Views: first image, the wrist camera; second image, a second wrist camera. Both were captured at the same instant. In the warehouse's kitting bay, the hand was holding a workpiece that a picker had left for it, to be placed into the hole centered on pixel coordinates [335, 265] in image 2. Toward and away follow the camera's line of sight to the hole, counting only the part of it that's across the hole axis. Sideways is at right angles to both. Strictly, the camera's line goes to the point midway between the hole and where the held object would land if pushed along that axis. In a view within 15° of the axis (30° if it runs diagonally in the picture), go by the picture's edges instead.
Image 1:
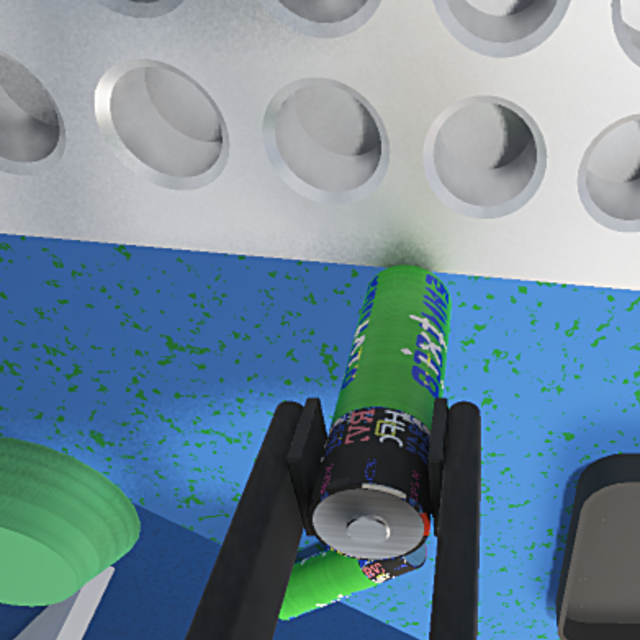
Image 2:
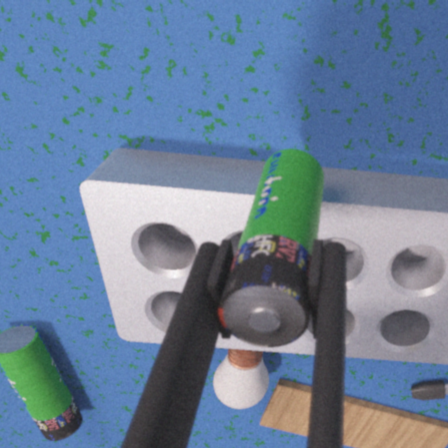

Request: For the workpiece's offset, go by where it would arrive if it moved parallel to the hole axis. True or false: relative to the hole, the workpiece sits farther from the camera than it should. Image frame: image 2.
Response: False

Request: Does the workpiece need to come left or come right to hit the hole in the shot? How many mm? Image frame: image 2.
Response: Right, 19 mm
